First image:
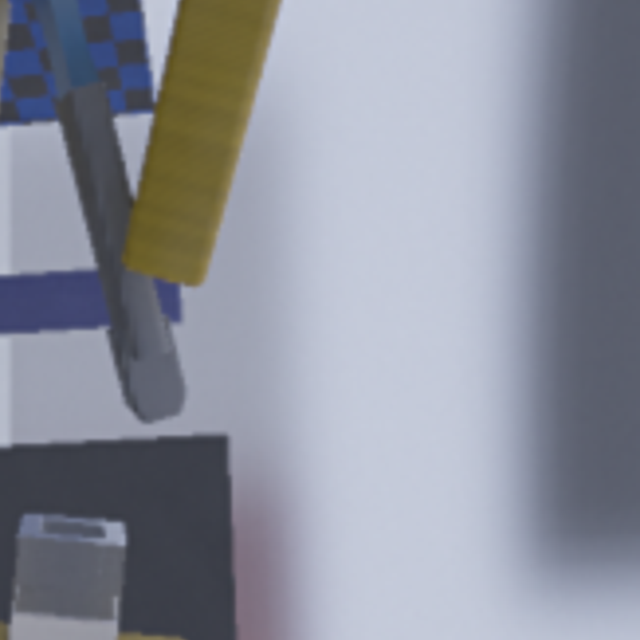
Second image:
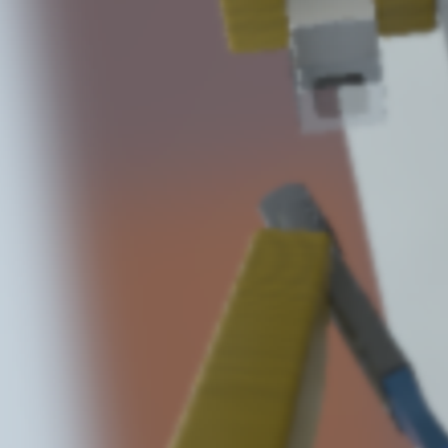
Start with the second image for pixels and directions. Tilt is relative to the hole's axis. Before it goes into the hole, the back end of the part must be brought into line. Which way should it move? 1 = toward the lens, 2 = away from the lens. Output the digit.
2

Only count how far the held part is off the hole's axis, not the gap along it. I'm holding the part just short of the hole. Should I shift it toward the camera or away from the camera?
I should shift it toward the camera.

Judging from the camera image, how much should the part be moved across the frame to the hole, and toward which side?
7.5 mm toward the right

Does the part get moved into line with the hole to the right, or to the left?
right

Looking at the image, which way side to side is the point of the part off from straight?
Left

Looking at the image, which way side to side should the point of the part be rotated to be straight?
Right

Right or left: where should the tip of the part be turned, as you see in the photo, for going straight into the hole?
right

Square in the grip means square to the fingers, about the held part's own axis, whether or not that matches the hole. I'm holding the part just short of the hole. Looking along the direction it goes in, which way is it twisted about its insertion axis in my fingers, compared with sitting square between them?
Counterclockwise

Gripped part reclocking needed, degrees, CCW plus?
-17°

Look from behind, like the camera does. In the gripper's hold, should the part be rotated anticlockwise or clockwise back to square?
It should be rotated clockwise by 17 degrees.
